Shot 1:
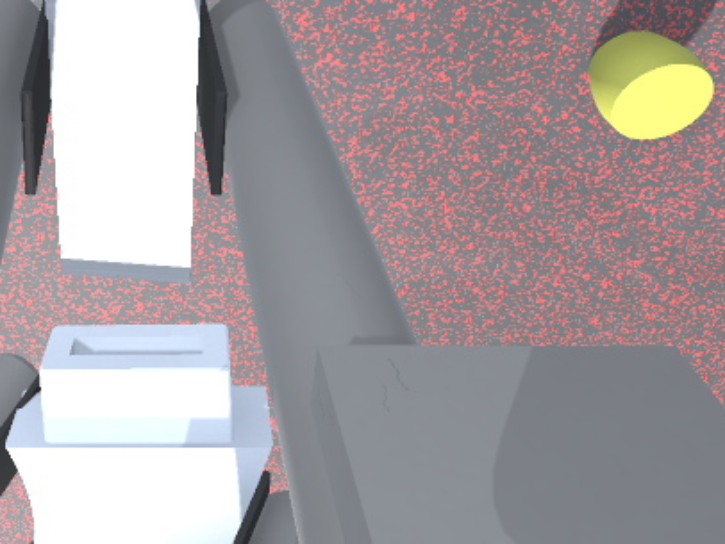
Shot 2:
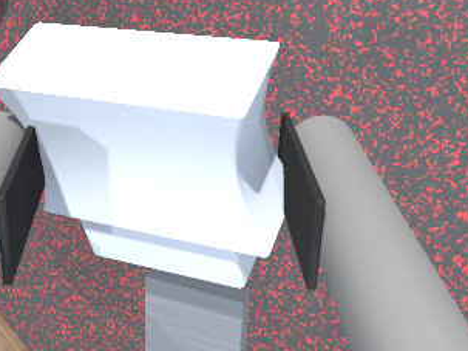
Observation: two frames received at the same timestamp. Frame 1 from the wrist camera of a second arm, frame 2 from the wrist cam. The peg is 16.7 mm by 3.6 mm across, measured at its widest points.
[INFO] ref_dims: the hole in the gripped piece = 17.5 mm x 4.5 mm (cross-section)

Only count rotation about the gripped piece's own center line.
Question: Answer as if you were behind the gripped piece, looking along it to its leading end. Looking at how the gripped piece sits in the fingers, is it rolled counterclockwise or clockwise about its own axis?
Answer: clockwise
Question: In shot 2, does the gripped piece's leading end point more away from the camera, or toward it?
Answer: away
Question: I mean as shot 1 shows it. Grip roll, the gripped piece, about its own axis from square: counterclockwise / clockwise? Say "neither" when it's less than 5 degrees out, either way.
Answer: counterclockwise
